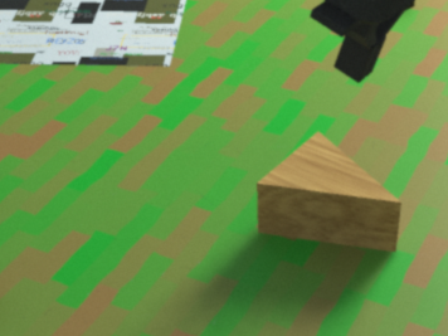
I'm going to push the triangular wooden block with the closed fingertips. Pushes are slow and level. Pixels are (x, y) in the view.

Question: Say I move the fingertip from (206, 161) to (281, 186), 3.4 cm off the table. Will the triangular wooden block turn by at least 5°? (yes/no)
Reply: yes
